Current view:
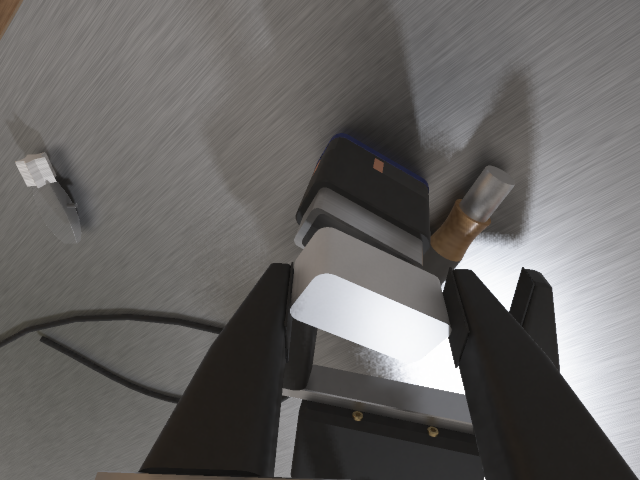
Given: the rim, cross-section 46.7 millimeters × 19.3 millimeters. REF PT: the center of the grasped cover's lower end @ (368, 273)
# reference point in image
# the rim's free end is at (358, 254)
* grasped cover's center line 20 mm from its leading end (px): (371, 316)
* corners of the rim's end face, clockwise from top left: (314, 205), (426, 266), (397, 299), (291, 242)
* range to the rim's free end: 17.2 cm
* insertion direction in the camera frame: [0.17, -0.55, 0.82]
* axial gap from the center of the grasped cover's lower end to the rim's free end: 8 mm
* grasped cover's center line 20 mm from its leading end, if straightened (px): (362, 311)
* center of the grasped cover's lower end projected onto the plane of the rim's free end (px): (370, 260)
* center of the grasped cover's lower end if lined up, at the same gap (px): (355, 267)
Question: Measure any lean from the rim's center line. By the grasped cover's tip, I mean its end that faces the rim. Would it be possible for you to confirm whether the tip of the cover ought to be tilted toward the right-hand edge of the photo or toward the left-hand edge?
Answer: It ought to be tilted toward the right-hand edge.
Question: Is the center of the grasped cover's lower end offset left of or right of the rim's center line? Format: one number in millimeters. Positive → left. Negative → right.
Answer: -5
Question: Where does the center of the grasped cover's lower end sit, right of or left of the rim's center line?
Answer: right
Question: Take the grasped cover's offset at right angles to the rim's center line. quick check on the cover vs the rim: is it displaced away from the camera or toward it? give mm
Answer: away from the camera, 2 mm
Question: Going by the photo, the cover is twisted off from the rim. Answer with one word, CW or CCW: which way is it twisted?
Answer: CW
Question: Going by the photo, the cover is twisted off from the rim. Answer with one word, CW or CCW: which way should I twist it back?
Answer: CCW
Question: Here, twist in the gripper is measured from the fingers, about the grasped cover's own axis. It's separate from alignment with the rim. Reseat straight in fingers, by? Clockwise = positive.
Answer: -28.5°
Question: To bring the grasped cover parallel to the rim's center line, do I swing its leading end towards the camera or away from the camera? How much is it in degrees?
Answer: away, 4.6°
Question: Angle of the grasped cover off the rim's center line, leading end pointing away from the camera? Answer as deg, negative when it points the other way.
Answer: -4.6
